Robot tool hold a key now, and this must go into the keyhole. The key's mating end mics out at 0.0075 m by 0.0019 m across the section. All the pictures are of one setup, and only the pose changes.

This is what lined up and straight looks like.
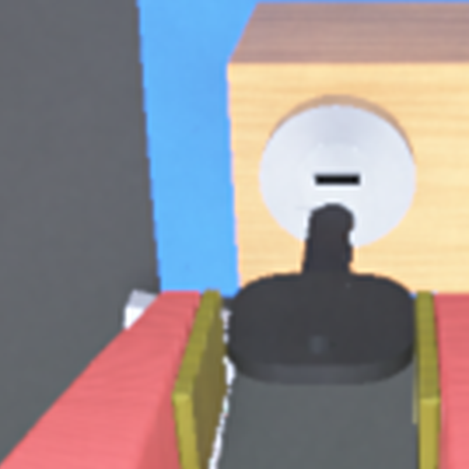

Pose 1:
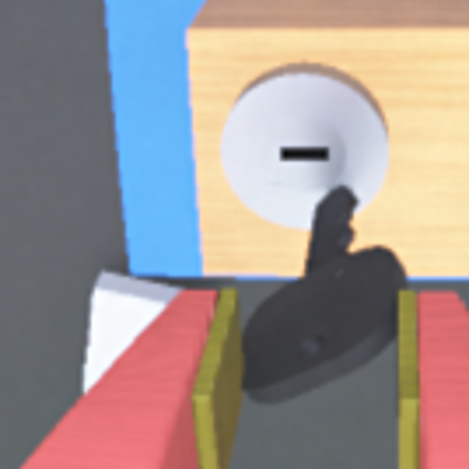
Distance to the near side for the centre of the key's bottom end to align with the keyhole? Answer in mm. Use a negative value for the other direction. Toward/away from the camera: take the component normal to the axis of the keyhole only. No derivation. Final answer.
5.4
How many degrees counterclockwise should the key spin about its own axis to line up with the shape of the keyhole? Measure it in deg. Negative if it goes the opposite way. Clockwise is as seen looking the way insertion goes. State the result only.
-30
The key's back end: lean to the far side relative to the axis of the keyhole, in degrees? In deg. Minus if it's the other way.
3
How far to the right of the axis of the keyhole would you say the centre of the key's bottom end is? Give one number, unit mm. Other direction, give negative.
6.5
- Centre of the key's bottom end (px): x=339, y=191
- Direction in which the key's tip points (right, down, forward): [0.02, -0.36, 0.93]

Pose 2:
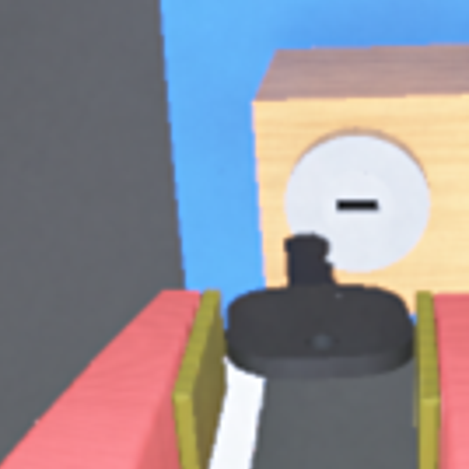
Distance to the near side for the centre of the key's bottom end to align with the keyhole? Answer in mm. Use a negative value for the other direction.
-2.7
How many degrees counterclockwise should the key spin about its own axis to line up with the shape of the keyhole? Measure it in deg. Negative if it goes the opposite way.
2
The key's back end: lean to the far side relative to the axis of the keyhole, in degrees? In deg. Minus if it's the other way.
-4
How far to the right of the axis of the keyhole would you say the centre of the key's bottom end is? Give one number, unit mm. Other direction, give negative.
-8.2
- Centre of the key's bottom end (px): x=306, y=237
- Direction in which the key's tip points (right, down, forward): [-0.11, -0.17, 0.98]

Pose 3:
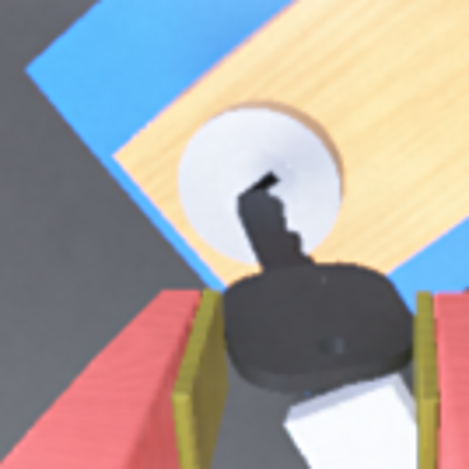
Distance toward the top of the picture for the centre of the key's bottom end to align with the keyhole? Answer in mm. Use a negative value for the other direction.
0.1
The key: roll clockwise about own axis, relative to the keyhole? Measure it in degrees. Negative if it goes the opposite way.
39
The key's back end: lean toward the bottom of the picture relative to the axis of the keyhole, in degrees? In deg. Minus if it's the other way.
8
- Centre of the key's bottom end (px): x=254, y=195
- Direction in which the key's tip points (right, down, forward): [-0.32, -0.35, 0.88]

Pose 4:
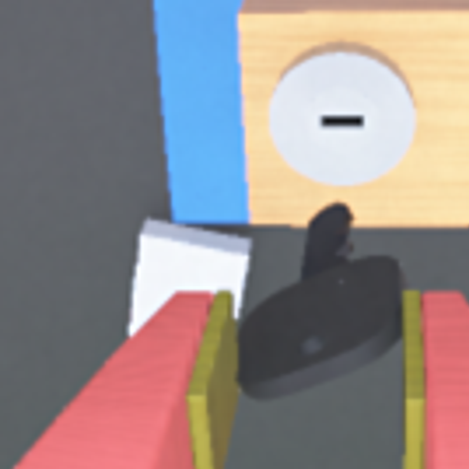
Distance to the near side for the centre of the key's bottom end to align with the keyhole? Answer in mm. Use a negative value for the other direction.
2.6
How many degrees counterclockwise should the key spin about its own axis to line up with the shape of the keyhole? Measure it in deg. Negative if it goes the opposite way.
-24
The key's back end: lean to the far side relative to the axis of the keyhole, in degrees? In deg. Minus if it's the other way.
-5
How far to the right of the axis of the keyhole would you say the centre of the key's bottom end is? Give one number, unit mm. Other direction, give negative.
-0.1
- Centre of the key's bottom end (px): x=333, y=208
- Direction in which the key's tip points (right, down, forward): [0.00, -0.29, 0.96]

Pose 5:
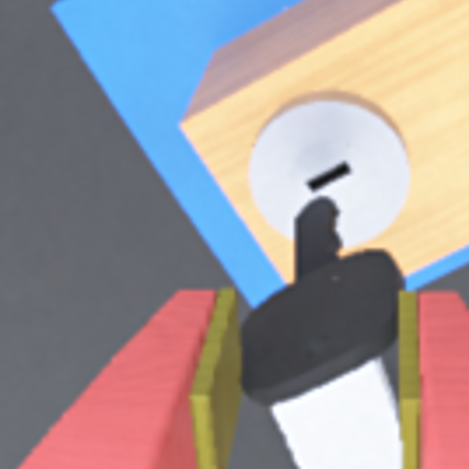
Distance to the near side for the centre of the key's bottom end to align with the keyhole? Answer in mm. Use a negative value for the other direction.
1.5
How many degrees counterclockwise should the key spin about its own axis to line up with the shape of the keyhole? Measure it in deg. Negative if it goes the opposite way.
1
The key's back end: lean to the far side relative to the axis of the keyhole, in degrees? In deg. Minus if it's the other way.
1
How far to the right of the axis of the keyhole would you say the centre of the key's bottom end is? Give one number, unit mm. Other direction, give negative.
-1.4
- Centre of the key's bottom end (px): x=317, y=202
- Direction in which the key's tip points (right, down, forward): [-0.07, -0.31, 0.95]

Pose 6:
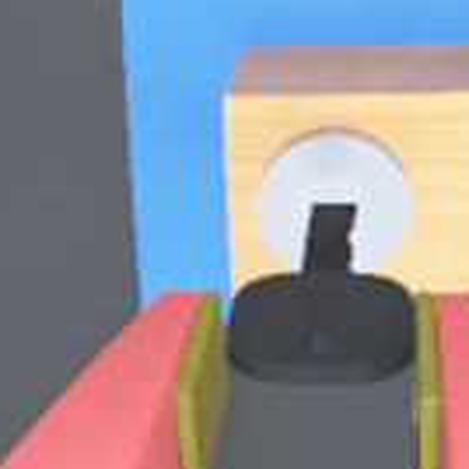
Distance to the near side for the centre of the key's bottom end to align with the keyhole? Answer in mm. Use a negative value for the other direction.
-4.3
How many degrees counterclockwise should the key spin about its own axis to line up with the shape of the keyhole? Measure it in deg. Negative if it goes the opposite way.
0
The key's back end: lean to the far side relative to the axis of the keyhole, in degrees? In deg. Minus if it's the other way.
5
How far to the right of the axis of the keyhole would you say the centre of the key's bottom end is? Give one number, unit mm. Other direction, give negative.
0.0
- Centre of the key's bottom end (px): x=334, y=208
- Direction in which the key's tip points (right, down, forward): [0.00, -0.29, 0.96]

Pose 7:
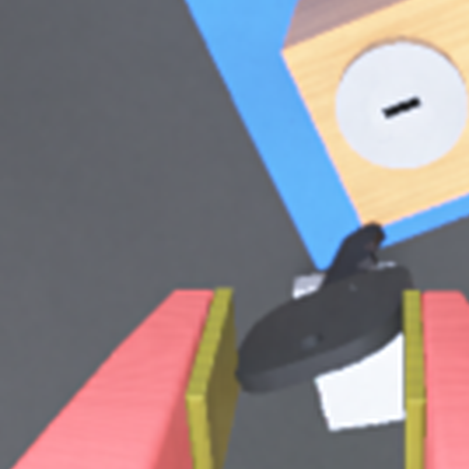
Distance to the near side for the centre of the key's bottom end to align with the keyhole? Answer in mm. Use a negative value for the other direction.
3.2
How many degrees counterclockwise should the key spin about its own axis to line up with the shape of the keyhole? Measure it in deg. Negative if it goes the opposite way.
-2
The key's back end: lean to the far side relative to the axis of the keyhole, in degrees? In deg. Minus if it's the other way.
-5
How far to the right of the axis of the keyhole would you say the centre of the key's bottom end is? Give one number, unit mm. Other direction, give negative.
-6.0
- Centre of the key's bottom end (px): x=369, y=228
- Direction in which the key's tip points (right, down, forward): [0.14, -0.21, 0.97]
